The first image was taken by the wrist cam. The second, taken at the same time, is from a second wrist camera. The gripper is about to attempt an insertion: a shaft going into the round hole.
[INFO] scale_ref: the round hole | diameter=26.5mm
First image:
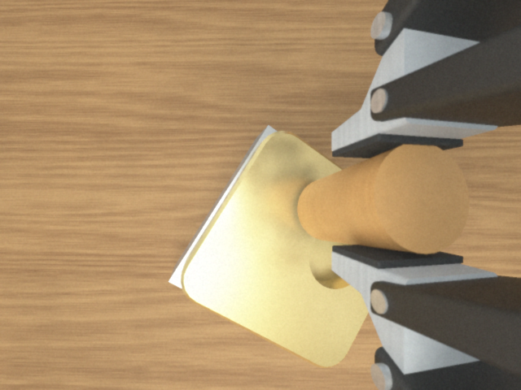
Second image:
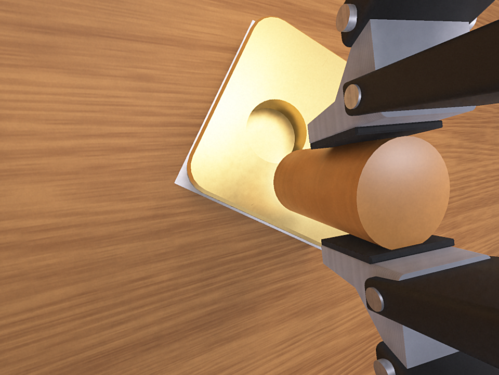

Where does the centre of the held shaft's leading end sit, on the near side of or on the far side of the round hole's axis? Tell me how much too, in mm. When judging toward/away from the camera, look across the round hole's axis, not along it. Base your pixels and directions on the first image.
near side, 12.5 mm
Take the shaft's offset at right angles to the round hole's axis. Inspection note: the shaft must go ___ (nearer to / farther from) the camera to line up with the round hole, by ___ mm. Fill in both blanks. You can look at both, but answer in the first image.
Farther from, 12.5 mm
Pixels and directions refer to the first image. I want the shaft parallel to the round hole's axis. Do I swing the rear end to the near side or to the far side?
far side
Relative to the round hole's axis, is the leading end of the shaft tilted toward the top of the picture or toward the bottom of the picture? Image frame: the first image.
down
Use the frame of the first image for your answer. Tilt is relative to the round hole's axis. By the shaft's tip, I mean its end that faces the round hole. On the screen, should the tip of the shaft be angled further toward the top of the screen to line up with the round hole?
Yes
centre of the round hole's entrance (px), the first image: x=337, y=258
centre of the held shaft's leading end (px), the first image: x=326, y=209
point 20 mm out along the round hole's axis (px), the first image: x=365, y=270
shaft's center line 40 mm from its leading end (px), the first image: x=393, y=200
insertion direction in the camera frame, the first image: [-0.23, 0.00, 0.97]
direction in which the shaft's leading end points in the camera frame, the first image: [-0.21, 0.09, 0.97]
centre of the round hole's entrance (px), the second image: x=277, y=131
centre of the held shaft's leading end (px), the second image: x=303, y=181
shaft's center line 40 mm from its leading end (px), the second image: x=374, y=190
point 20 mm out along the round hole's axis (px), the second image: x=297, y=118
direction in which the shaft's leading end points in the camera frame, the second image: [-0.26, -0.09, 0.96]
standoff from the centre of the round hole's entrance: 4.0 mm
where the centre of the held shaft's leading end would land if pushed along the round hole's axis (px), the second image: x=299, y=181
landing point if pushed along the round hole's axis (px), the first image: x=322, y=209
